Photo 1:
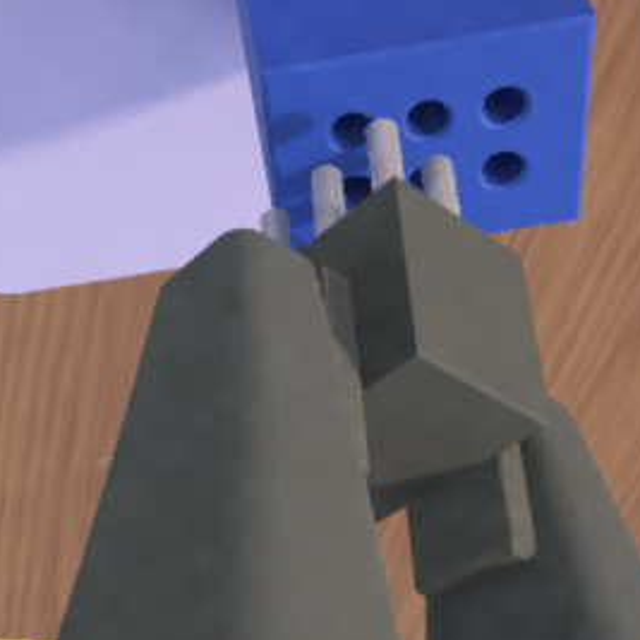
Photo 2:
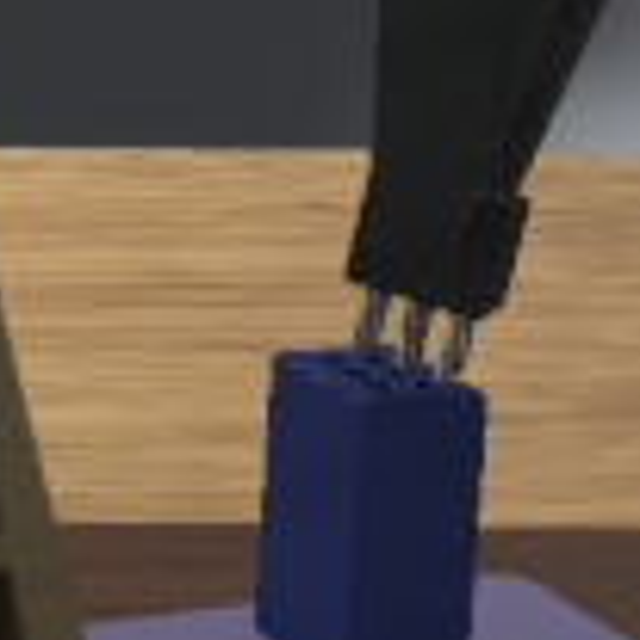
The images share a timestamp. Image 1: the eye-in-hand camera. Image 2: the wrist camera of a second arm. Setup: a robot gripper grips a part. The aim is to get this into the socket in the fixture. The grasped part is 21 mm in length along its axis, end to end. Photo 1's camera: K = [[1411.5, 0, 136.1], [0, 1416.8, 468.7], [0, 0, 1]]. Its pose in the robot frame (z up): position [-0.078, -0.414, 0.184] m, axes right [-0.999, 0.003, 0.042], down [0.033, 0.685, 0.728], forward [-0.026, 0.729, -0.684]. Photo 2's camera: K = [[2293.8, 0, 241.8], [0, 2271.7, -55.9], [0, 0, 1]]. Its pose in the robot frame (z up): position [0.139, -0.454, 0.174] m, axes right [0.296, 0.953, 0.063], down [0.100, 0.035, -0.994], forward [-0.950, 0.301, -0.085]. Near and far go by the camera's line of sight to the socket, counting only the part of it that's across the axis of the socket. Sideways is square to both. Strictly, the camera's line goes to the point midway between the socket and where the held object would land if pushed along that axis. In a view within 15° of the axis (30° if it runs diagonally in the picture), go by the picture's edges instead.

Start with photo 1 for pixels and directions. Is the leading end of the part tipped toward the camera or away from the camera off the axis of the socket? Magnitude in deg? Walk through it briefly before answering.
If it were straight, the part would be seen about 37° from end-on
It's seen about 46° from end-on
Its back end leans 46 - 37 = 9° away from the camera, so its leading end points toward the camera
Answer: Toward, 9 deg
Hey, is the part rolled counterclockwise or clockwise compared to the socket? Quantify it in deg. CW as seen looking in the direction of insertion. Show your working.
Across its leading end, its midline runs from (295, 240) to (417, 142)
Matched to the socket, that would run from (267, 202) to (441, 183)
So it's rolled about 43° counterclockwise
Answer: Counterclockwise, 43 deg
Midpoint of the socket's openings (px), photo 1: (428, 152)
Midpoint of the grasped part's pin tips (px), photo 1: (353, 193)
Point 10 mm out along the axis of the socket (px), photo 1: (457, 244)
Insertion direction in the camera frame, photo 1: [-0.04, -0.73, 0.68]
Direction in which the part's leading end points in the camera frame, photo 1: [0.01, -0.83, 0.55]
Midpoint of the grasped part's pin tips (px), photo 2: (406, 361)
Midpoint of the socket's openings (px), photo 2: (377, 371)
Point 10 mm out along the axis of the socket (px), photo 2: (383, 286)
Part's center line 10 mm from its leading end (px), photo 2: (428, 277)
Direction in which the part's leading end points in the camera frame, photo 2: [-0.23, 0.97, 0.08]
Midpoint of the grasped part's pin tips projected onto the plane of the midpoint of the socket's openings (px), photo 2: (405, 384)
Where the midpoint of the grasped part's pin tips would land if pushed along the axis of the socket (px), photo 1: (348, 170)
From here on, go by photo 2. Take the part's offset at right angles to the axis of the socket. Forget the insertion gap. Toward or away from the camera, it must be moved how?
Away from the camera
